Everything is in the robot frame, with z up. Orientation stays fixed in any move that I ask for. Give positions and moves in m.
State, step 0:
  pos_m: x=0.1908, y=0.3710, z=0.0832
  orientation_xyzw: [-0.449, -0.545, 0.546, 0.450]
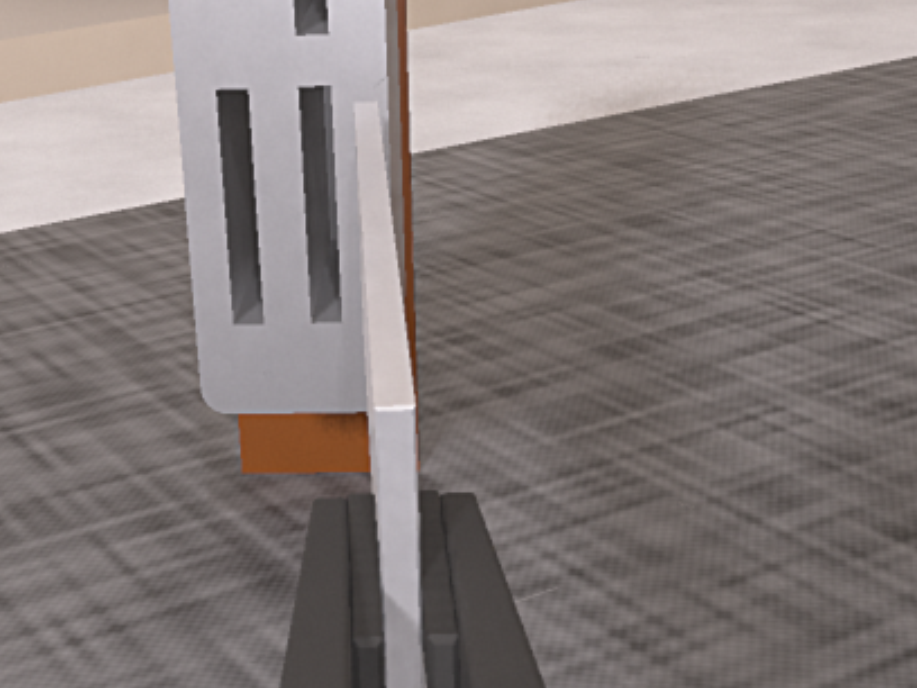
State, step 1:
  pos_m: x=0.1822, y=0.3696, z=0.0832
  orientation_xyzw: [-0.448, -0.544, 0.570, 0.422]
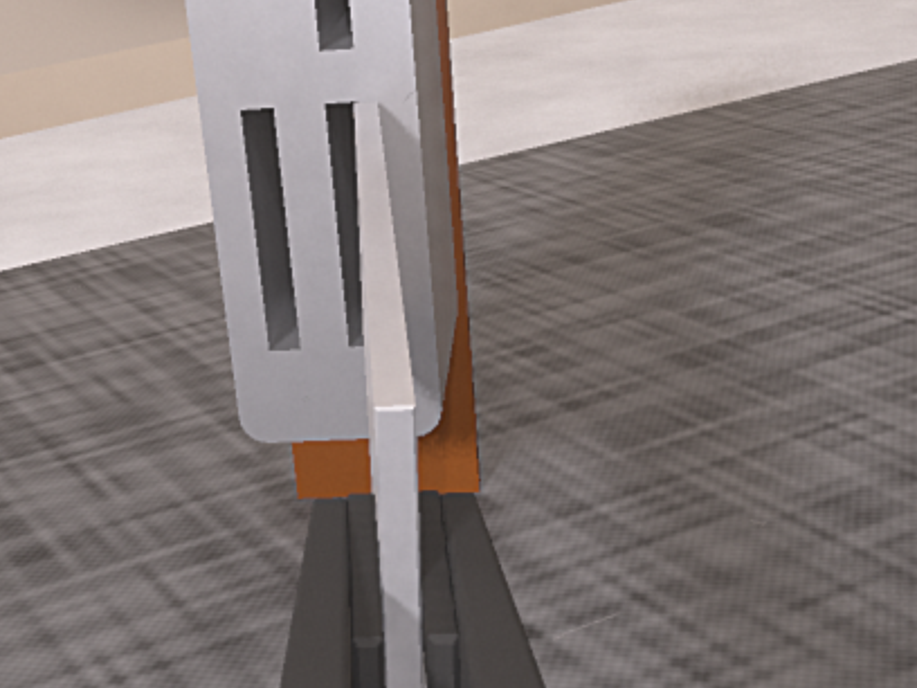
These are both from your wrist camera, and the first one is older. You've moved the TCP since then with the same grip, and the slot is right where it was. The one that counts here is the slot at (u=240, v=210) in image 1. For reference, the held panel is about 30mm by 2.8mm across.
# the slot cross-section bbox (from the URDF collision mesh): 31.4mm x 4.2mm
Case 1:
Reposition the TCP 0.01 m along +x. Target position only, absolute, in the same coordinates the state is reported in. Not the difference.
x=0.1922, y=0.3696, z=0.0832
